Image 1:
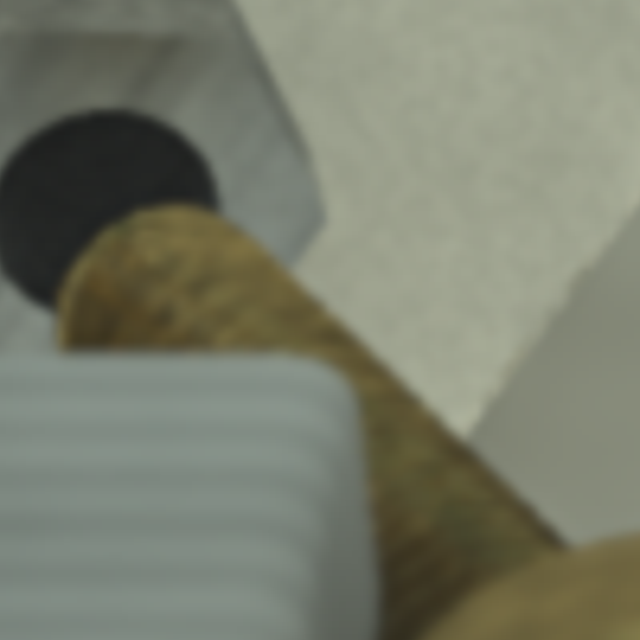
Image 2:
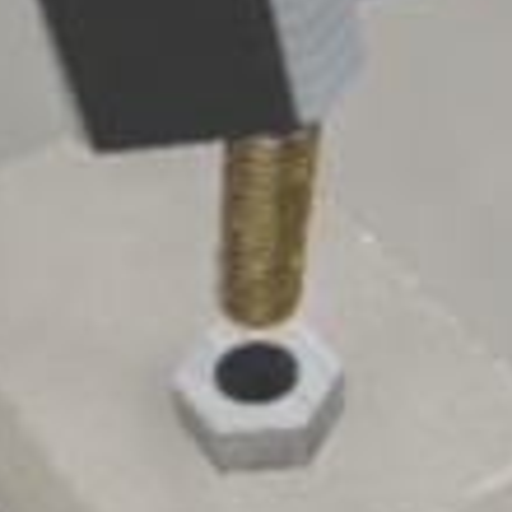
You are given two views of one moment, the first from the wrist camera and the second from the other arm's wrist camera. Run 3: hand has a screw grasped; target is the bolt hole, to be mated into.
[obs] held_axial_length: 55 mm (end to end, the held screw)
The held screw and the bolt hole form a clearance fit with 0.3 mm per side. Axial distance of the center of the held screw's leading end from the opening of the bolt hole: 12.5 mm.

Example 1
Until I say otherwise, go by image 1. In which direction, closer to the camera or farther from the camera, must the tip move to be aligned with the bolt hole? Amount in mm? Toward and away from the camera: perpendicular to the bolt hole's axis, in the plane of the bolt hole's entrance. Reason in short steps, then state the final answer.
Image 1: tip at (167, 315), bolt hole at (103, 215)
Image 2: tip at (257, 297), bolt hole at (256, 372)
Let g be the gap along the axis, d the offset away from image 1's camera, and s the offset to the right in image 1
s ≈ 1.8 mm
In image 1 it looks 3.7 mm out along the axis: 0.41 g + 0.91 d - 0.01 s = 3.7
In image 2 it looks 6.8 mm out along the axis: 0.68 g + 0.26 d - 0.69 s = 6.8
Solving: g = 12.4 mm, d = -1.5 mm
Answer: Farther, 1.5 mm
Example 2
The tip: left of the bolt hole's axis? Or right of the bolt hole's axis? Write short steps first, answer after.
Tip at (167, 315), bolt hole at (103, 215)
Gap along the axis ≈ 12.5 mm
Pushed straight in, it lands at (147, 171)
Its miss has a component of 49.0 px right
Scale that way ≈ 27.19 px/mm
Offset = 49.0 / 27.19 = 1.8 mm
Answer: Right
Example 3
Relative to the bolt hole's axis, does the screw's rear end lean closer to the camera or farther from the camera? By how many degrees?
Closer, 10°
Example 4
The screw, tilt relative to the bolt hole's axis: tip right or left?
Left
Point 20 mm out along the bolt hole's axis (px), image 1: (131, 468)
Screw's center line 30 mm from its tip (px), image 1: (398, 589)
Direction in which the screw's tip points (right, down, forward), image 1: [-0.40, -0.06, 0.91]
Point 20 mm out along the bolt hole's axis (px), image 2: (240, 221)
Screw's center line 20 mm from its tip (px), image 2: (269, 161)
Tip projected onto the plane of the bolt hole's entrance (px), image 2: (266, 388)
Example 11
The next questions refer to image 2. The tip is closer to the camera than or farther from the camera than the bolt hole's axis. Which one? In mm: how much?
Closer, 2.2 mm
